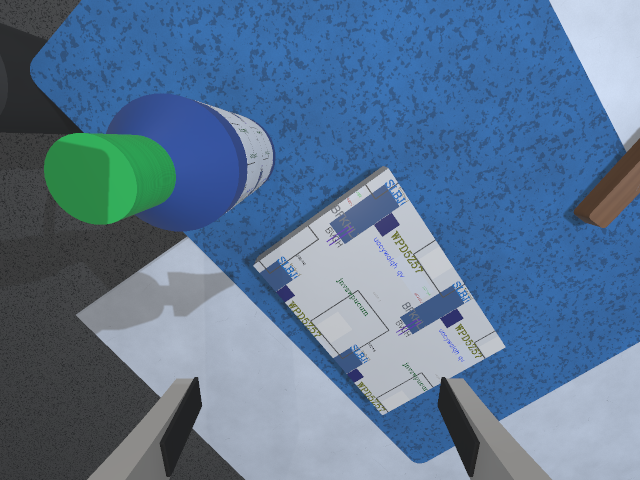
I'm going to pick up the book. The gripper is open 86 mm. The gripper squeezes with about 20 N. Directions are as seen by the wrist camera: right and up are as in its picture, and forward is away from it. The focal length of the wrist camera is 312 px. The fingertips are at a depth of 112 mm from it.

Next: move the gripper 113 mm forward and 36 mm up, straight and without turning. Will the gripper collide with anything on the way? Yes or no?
No

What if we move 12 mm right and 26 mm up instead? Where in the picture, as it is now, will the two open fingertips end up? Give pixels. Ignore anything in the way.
[234, 318] and [472, 318]

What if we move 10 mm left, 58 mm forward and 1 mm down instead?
[222, 340] and [379, 340]

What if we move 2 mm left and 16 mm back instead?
[173, 416] and [451, 416]

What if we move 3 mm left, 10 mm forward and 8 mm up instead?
[202, 357] and [420, 357]
